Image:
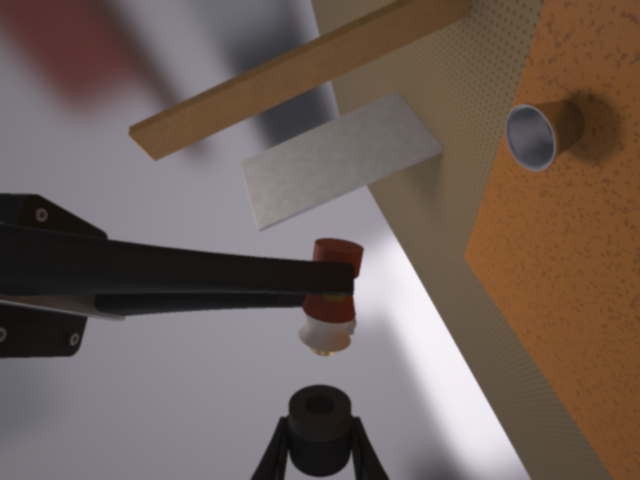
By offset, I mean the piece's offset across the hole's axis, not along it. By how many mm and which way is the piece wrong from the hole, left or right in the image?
1.2 mm right

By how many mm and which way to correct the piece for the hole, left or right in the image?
1.2 mm left

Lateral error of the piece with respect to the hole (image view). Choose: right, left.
Right

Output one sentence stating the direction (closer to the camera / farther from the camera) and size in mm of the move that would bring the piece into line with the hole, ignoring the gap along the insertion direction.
Move it 1.2 mm farther from the camera.

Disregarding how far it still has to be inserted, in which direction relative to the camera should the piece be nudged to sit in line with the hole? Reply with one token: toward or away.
away

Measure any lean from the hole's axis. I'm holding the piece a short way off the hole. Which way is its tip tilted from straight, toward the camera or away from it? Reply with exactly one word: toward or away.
away

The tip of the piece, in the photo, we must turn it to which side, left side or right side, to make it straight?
right

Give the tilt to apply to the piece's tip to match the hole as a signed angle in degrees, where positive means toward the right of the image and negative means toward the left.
+8.0°
